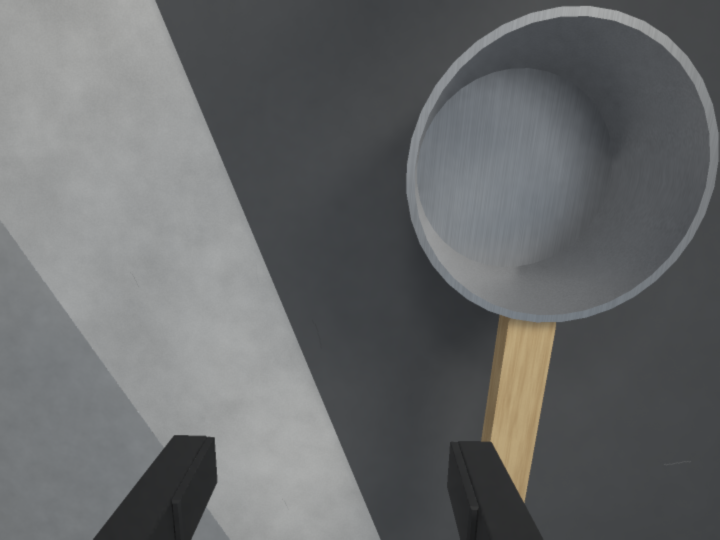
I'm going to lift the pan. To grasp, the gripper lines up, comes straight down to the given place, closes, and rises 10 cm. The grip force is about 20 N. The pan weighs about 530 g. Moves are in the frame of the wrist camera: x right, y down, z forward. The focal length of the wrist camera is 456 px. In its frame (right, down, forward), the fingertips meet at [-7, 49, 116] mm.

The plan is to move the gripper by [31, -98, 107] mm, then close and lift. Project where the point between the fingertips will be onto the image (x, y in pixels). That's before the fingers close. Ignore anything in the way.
[408, 170]

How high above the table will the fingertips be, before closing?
33 mm

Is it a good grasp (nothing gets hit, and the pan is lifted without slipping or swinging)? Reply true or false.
true

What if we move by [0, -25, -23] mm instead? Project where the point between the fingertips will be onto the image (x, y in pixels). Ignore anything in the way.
[326, 384]

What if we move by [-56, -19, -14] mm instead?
[77, 404]

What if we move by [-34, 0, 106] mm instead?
[276, 370]
